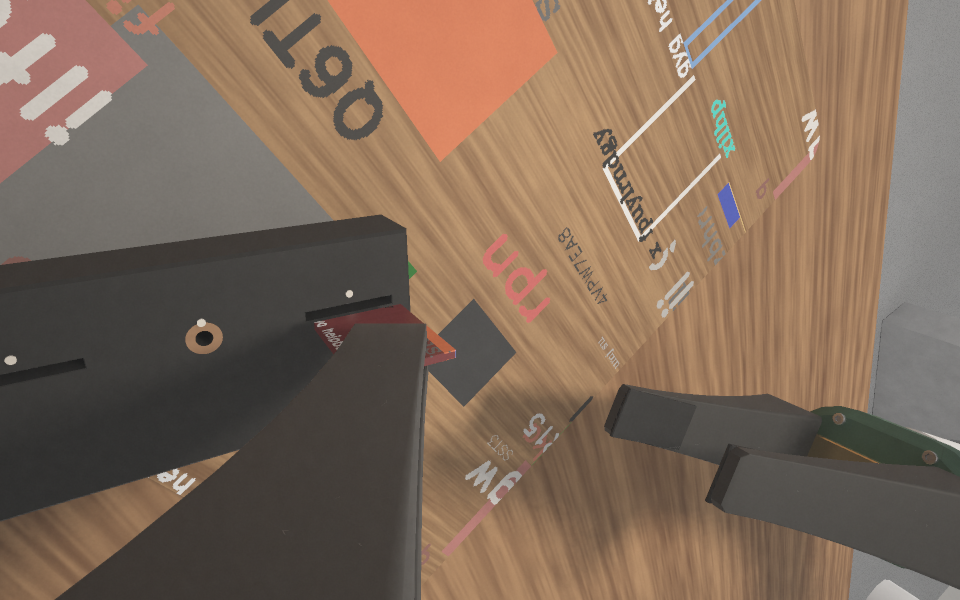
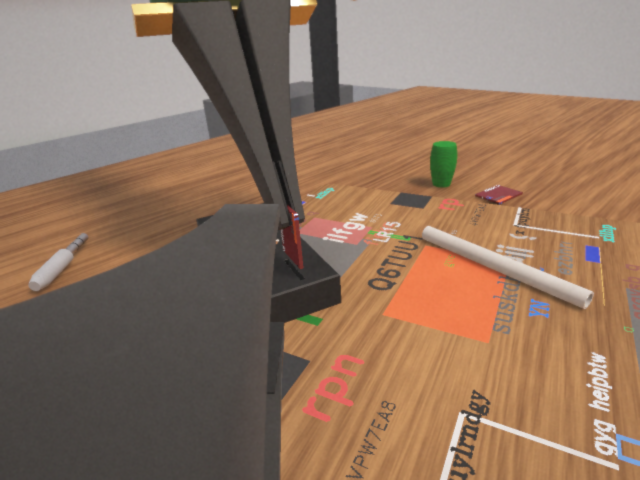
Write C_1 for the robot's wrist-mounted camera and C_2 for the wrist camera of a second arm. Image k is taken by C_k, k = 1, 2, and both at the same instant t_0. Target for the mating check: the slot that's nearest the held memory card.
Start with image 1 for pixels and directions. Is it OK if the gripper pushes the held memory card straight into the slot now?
Yes. It's lined up and straight, so guide it straight in.
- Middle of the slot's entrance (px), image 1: [350, 307]
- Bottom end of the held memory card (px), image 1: [358, 316]
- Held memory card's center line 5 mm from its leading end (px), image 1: [365, 323]
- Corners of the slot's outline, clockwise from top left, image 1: [305, 312], [391, 295], [392, 303], [306, 321]
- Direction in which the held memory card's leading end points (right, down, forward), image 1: [-0.51, -0.33, 0.79]
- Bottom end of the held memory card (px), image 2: [293, 259]
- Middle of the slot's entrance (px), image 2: [294, 269]
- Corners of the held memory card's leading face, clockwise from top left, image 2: [283, 250], [286, 249], [303, 268], [299, 269]
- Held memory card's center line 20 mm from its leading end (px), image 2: [289, 227]
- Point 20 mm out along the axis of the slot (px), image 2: [290, 237]
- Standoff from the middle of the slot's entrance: 6.5 mm
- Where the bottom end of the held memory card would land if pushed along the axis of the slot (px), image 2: [294, 269]
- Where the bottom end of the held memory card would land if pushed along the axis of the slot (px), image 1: [350, 307]
